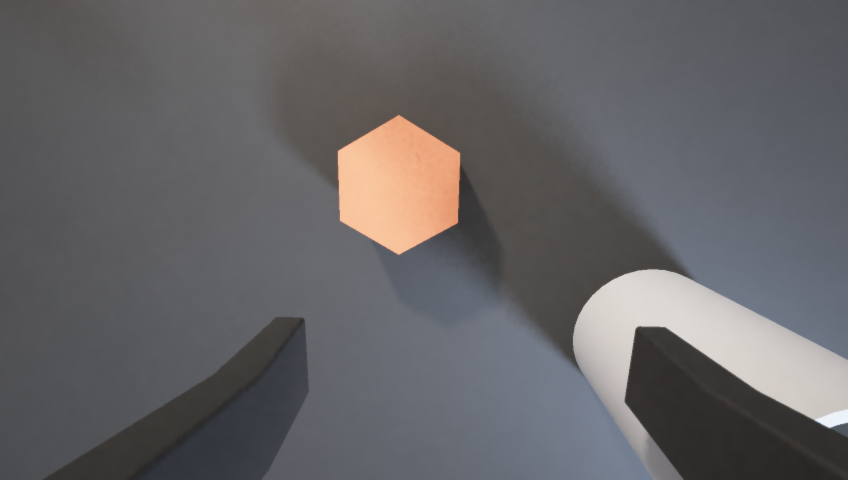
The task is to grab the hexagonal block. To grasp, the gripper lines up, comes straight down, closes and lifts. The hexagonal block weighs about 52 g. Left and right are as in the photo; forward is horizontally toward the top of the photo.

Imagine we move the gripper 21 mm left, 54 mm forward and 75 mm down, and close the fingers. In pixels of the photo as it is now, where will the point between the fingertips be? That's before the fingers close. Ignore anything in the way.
(404, 144)

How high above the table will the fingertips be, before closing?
16 mm

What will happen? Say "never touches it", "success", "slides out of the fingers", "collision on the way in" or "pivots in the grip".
success
